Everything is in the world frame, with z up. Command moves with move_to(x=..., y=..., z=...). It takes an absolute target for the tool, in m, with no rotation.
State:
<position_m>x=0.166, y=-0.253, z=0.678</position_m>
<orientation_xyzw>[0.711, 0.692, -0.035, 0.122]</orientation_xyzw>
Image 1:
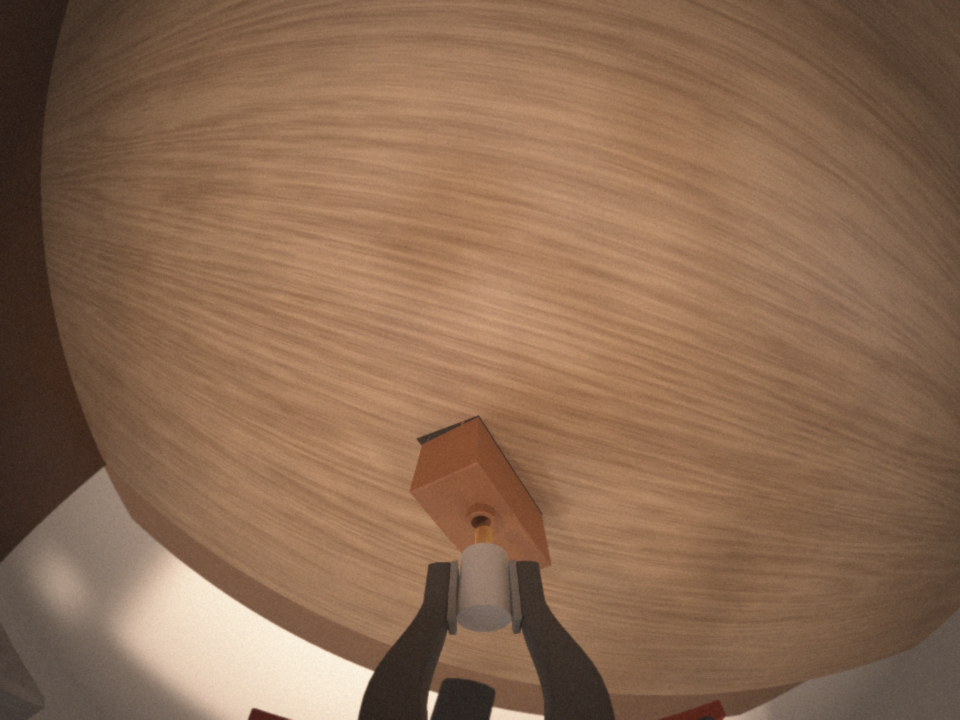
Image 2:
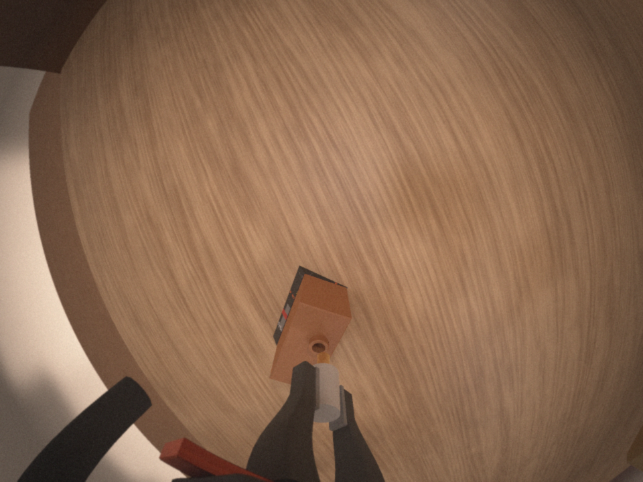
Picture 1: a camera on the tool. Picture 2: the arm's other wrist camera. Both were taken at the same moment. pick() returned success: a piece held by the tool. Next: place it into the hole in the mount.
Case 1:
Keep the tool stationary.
move_to(x=0.166, y=-0.253, z=0.678)

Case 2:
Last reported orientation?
[0.711, 0.692, -0.035, 0.122]
